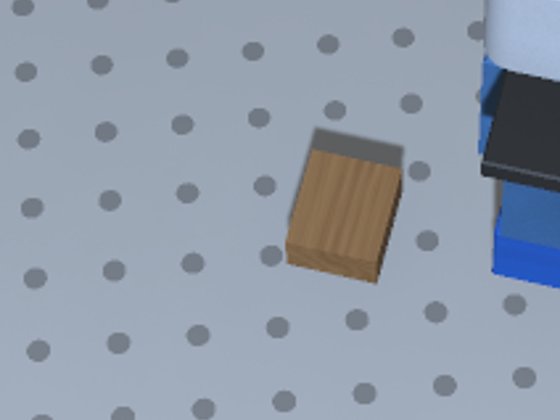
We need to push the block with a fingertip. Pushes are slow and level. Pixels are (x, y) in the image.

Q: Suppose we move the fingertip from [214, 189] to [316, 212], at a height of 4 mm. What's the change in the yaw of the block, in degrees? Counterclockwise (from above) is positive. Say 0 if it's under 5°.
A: 0
